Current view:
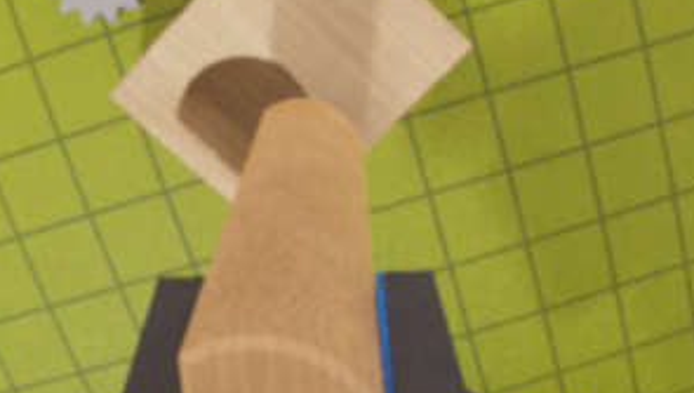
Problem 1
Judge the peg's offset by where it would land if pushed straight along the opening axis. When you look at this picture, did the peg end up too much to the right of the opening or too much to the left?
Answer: right

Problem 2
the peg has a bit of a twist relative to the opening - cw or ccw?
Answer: cw

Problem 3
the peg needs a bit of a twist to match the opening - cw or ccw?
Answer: ccw

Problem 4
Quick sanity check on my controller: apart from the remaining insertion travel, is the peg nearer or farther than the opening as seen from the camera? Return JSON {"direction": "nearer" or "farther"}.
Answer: {"direction": "farther"}

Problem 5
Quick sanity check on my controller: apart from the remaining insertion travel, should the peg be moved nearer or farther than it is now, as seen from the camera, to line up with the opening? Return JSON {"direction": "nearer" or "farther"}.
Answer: {"direction": "nearer"}

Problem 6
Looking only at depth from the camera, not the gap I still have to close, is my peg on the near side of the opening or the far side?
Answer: It's on the far side.

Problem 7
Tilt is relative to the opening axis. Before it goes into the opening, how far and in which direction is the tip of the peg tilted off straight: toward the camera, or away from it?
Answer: 2° away from the camera

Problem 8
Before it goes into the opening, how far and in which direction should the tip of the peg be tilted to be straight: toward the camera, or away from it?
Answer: 2° toward the camera

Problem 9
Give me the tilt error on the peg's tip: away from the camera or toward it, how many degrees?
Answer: Away from the camera, 2°

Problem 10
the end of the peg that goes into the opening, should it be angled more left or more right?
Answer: left
